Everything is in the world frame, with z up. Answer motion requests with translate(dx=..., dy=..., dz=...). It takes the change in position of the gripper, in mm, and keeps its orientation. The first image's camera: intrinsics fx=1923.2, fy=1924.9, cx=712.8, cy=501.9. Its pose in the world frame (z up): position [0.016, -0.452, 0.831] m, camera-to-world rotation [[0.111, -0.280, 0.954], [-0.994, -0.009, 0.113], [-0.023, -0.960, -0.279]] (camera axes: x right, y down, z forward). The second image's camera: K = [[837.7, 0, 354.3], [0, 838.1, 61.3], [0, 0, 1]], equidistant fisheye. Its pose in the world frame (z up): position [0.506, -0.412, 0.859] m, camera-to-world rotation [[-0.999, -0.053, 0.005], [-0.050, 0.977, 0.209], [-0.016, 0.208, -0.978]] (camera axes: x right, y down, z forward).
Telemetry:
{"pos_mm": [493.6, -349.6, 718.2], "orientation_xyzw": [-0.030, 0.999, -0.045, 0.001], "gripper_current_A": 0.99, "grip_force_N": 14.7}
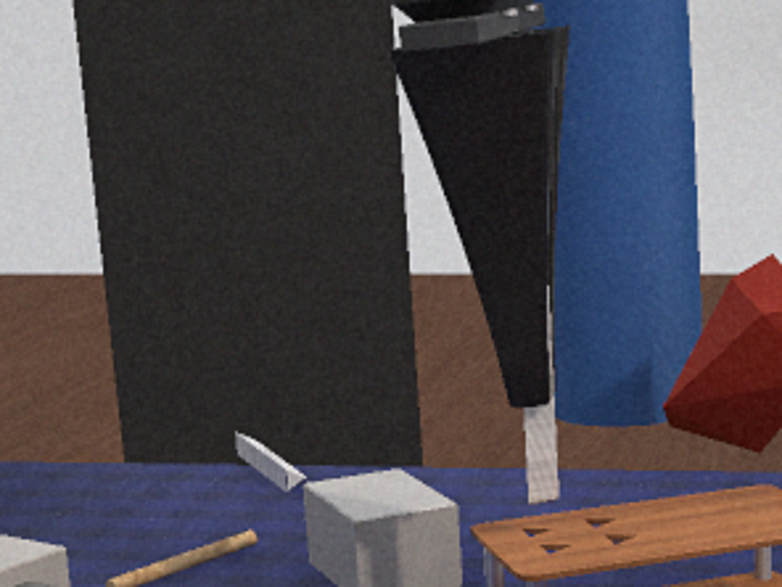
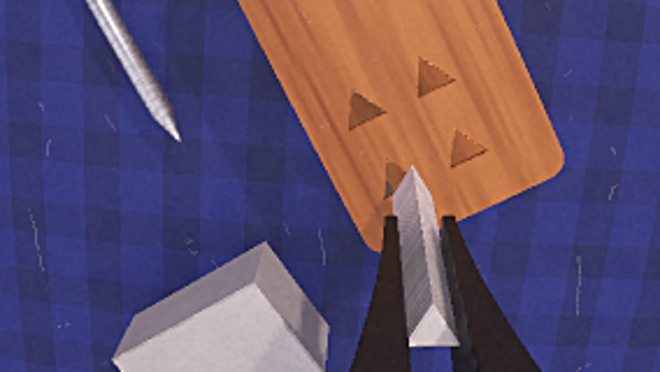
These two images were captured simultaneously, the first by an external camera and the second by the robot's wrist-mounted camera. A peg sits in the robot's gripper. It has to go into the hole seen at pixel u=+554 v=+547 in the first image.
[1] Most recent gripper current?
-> 0.99 A

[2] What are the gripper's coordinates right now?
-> [493.6, -349.6, 718.2]
